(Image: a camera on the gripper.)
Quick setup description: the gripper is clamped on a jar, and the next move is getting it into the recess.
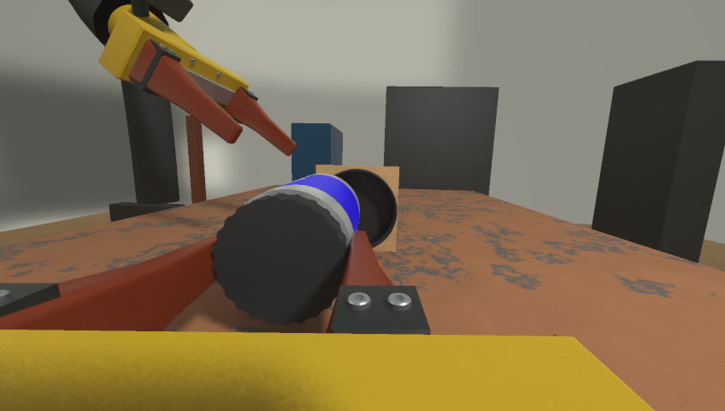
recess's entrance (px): (355, 211)
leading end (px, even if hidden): (323, 210)
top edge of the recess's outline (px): (355, 173)
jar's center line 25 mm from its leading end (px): (317, 216)
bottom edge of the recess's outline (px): (355, 247)
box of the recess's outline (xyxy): [318, 173, 393, 247]
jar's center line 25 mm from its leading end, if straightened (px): (317, 215)
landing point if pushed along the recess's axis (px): (325, 207)
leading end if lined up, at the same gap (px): (354, 214)

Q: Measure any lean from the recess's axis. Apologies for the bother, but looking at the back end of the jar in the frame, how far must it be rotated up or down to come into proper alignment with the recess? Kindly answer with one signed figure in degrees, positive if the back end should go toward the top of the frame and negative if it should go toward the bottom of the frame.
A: +2°

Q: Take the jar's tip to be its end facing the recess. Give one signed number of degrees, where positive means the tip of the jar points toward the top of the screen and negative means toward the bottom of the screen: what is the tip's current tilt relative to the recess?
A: 2

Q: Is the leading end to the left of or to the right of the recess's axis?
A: left

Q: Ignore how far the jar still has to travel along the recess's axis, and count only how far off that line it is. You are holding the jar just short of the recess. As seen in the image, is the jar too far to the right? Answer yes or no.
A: No

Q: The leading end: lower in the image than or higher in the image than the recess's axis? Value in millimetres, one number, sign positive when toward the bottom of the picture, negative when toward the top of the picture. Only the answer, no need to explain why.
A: -3.2

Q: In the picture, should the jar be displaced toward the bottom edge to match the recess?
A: Yes
